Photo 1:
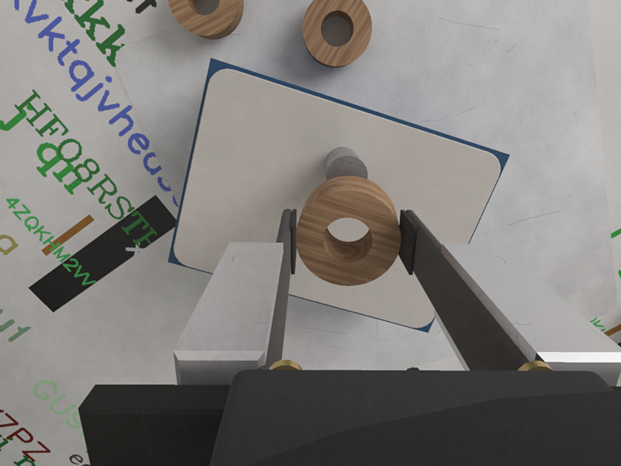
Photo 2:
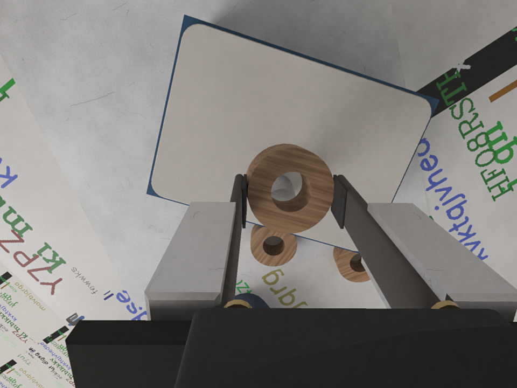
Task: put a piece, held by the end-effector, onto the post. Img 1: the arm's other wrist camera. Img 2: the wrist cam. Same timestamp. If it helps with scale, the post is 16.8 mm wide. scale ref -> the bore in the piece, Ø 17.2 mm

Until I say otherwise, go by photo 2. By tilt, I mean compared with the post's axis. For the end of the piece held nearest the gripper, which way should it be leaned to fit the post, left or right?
left
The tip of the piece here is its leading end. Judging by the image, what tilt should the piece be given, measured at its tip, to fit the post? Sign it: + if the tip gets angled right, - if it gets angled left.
7°
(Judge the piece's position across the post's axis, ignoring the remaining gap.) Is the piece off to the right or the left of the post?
It's off to the right.
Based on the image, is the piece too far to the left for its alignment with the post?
No
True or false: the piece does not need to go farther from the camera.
False
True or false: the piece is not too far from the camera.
True
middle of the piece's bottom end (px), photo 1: (348, 221)
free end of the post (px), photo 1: (347, 176)
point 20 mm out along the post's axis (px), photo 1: (351, 187)
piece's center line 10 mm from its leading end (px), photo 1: (347, 231)
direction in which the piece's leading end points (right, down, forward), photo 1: [0.10, -0.40, 0.91]
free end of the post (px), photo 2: (281, 204)
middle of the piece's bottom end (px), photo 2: (284, 183)
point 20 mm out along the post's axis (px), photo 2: (284, 220)
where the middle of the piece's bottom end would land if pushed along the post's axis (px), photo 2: (282, 175)
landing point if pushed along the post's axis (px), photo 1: (345, 212)
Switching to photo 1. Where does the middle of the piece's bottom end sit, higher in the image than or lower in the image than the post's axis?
lower
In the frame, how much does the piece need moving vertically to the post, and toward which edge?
15 mm, toward the top edge
